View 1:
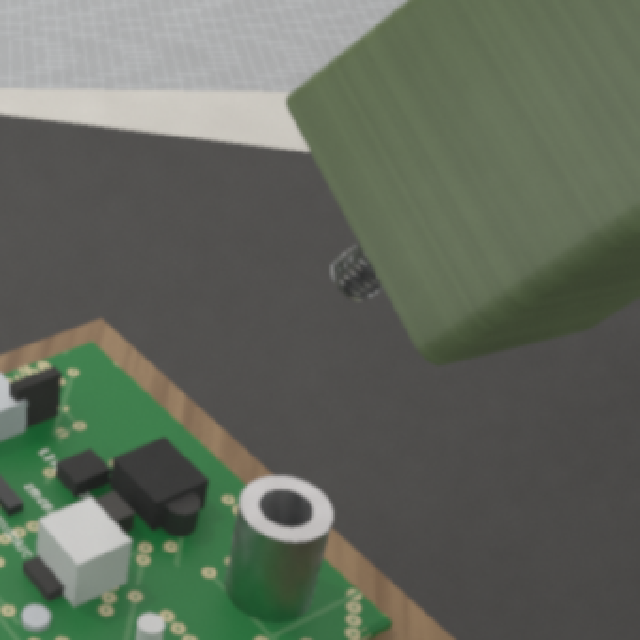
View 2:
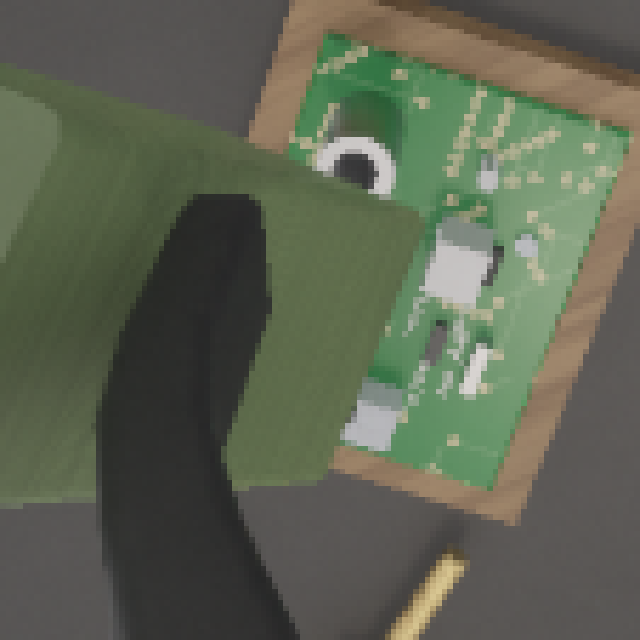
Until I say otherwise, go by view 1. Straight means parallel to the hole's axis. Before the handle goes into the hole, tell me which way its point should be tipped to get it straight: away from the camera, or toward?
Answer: Toward
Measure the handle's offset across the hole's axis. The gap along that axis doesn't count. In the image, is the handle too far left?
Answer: No
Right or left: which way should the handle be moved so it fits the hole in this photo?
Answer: left
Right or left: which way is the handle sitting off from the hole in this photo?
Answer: right
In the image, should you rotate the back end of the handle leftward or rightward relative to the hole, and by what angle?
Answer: Leftward, 33.4°
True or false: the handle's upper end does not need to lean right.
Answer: true
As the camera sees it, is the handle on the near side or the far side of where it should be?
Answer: the far side
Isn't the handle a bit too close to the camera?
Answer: No
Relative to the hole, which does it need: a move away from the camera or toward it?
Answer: toward
